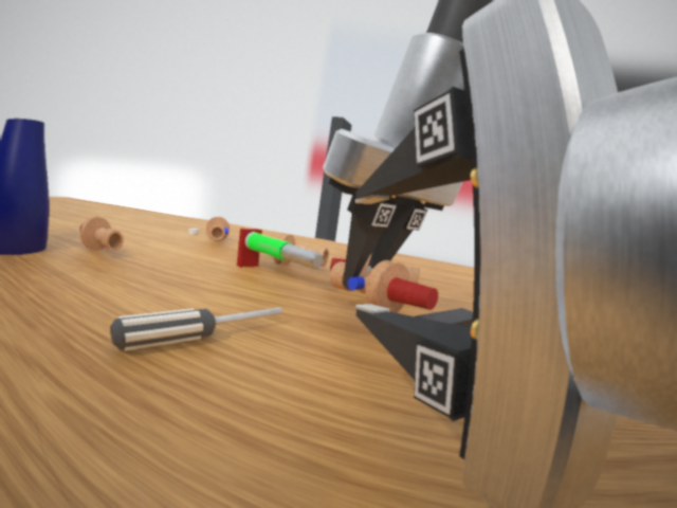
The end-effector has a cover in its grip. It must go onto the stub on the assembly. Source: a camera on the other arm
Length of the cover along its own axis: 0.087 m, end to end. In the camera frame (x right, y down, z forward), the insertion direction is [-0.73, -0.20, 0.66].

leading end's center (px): [339, 275]
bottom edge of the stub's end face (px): [316, 267]
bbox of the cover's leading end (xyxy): [329, 262, 349, 287]
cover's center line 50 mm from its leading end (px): [387, 287]
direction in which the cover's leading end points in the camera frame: [-0.67, -0.13, 0.73]
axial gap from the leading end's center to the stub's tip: 0.028 m
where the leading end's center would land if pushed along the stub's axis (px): [315, 267]
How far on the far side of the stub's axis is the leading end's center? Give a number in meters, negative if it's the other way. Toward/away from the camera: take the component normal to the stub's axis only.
-0.001
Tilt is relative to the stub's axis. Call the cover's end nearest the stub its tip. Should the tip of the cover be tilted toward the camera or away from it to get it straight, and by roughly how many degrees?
Toward the camera, 6°
